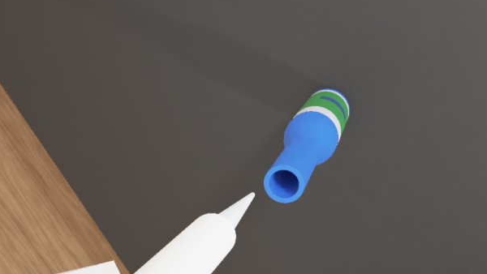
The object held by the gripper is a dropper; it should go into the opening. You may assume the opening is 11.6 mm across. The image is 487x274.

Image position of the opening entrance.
(284, 184)
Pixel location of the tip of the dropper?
(252, 194)
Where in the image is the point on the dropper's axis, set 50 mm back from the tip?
(198, 250)
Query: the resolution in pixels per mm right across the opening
2.6
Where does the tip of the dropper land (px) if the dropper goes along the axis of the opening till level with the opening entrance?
(263, 179)
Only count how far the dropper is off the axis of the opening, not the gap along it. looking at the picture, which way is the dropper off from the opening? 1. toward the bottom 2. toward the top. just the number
2
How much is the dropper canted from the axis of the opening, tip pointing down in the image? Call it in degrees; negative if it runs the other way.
5
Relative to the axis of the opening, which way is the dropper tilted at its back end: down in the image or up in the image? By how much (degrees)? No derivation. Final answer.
up, 5°
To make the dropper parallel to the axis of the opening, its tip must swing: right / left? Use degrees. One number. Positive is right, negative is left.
-1
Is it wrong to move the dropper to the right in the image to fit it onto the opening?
No
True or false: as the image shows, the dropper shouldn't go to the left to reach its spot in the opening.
True
